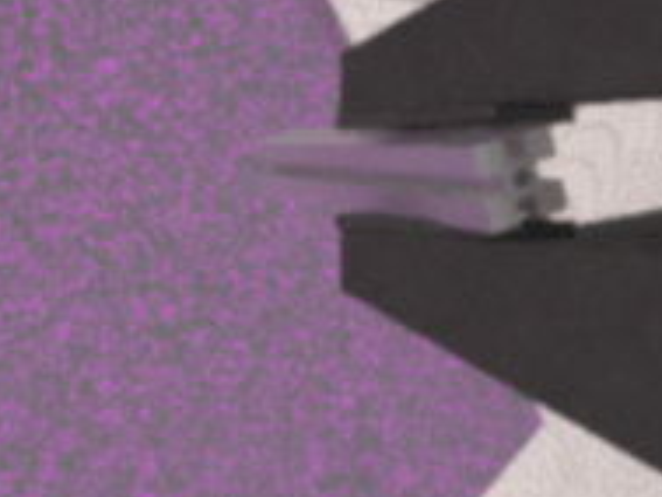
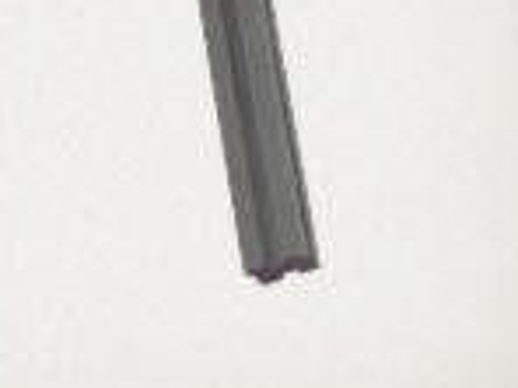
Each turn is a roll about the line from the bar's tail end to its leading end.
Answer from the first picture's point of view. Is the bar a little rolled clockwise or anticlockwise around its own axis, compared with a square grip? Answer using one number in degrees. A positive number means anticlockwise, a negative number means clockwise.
15

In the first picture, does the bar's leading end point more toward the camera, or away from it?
away
